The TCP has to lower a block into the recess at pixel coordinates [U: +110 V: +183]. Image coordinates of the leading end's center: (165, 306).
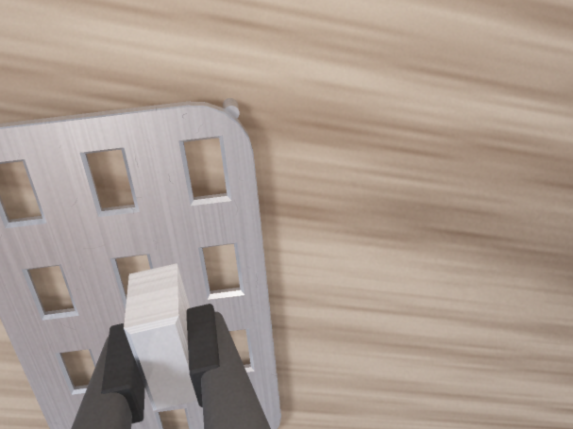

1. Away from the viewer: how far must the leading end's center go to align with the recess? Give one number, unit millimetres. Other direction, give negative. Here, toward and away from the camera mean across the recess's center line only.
18
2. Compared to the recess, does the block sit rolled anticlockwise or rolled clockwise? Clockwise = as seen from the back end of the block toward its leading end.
Anticlockwise
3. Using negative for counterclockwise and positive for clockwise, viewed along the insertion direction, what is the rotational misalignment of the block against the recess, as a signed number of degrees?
-4.9°
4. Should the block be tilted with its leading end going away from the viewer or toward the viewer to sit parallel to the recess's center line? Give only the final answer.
Toward
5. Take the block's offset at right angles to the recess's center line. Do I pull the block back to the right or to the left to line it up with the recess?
left
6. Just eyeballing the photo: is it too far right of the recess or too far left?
It's too far right.
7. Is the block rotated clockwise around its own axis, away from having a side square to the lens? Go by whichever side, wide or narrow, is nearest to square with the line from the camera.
No
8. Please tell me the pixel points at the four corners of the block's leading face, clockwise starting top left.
(135, 274), (173, 266), (194, 335), (158, 344)
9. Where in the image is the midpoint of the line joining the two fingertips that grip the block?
(166, 330)
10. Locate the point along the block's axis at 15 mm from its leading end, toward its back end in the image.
(165, 342)
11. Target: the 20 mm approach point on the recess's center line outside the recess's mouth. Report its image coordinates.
(105, 216)
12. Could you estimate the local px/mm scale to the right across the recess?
3.2
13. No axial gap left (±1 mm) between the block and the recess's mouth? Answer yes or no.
No
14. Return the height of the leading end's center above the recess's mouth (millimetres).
82
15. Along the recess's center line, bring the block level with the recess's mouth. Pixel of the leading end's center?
(169, 139)
